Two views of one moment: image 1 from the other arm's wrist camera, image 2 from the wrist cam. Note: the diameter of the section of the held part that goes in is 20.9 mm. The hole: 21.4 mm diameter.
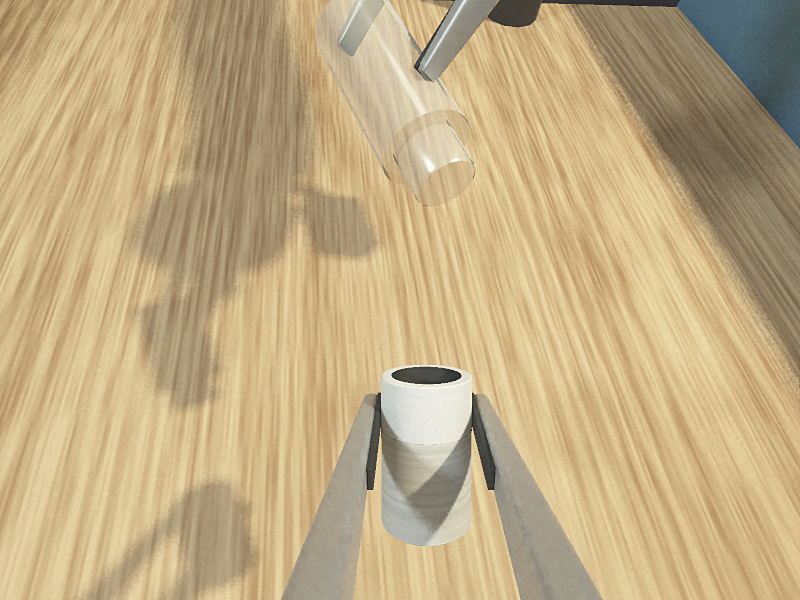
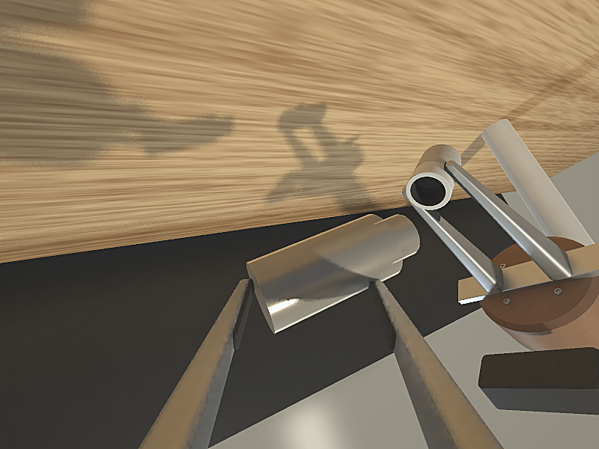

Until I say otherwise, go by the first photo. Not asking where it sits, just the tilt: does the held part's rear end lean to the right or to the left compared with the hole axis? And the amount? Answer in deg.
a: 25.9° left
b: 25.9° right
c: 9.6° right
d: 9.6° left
a
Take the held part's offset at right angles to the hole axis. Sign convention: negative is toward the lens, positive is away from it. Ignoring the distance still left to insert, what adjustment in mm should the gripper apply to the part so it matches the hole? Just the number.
-6.9
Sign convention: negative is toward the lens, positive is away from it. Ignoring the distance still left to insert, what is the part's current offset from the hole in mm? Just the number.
6.9
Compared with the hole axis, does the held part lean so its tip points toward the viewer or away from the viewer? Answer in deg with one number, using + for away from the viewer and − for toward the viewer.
-23.5
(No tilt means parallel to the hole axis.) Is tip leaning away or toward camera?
toward
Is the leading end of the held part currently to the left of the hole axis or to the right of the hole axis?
Right
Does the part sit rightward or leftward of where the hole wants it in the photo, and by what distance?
Rightward, 6.0 mm
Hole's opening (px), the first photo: [426, 374]
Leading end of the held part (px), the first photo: [446, 184]
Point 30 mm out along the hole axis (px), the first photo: [426, 275]
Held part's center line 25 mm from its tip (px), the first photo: [413, 127]
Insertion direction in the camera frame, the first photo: [0.00, 1.00, 0.06]
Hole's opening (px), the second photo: [427, 191]
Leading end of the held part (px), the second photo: [405, 233]
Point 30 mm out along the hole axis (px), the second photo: [416, 217]
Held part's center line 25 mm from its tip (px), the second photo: [362, 252]
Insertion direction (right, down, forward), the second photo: [0.48, -0.56, 0.68]
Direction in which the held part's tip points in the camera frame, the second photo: [0.89, -0.34, 0.31]
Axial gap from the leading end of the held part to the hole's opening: 58.1 mm
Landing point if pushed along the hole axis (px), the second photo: [429, 179]
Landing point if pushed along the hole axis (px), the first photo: [445, 369]
